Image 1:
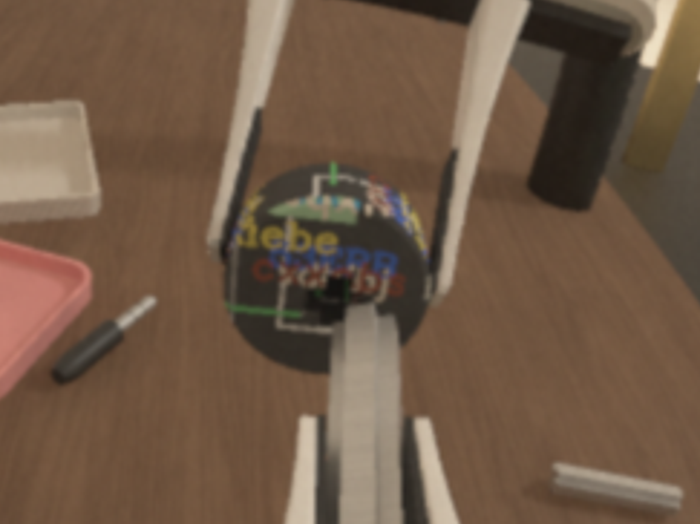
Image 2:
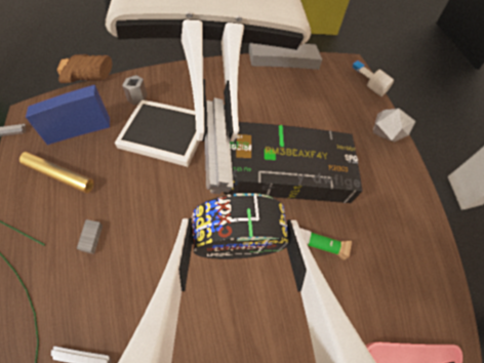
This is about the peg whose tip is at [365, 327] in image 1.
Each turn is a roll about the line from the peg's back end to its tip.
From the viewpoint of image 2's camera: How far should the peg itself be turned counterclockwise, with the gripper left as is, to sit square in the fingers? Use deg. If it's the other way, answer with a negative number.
13

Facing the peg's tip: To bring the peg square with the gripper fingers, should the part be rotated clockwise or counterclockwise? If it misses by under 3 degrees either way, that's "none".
Counterclockwise

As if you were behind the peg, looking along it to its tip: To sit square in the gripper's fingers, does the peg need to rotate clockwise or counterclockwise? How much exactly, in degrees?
Clockwise, 13 degrees

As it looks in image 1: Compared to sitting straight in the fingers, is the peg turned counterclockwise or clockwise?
Counterclockwise
